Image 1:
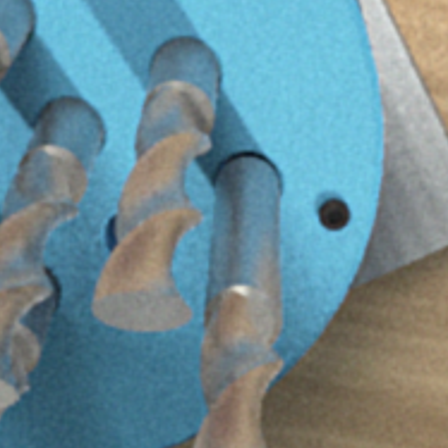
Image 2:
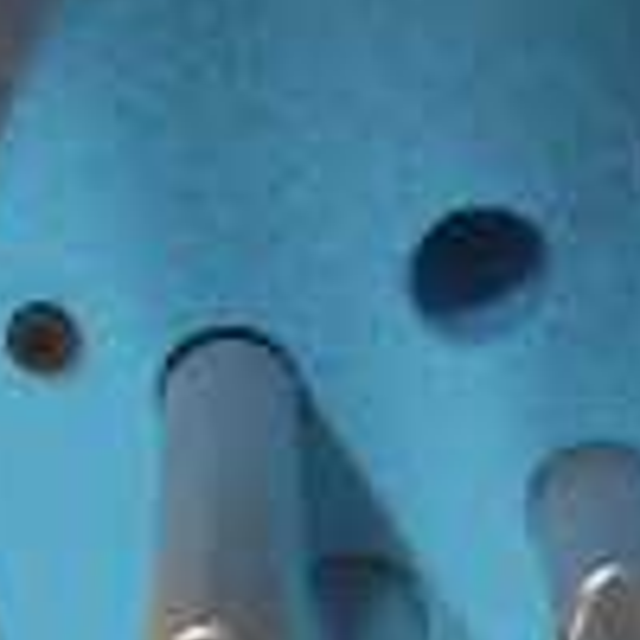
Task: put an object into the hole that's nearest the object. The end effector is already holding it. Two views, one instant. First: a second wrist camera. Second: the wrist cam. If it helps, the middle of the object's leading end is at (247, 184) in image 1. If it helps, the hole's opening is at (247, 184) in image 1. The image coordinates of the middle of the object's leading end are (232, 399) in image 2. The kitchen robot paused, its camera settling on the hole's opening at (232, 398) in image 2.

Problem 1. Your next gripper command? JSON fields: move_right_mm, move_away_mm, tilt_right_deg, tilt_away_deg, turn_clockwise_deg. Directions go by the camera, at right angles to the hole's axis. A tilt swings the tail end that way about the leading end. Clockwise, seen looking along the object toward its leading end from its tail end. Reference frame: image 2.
{"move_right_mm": 0.0, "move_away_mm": 0.0, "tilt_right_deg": 0, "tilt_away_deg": 0, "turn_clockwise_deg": 0}
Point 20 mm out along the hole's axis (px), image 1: (246, 227)
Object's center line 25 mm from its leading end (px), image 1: (245, 239)
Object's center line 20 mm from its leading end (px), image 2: (229, 494)
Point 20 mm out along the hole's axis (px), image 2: (228, 494)
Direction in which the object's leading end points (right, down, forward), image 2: [0.00, -0.47, 0.88]
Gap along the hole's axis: 0 mm
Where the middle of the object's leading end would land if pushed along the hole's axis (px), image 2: (232, 398)
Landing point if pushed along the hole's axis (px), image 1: (247, 184)
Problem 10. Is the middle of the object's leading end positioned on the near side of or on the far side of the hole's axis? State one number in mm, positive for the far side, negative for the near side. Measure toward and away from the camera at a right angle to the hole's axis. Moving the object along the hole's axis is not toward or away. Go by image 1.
0
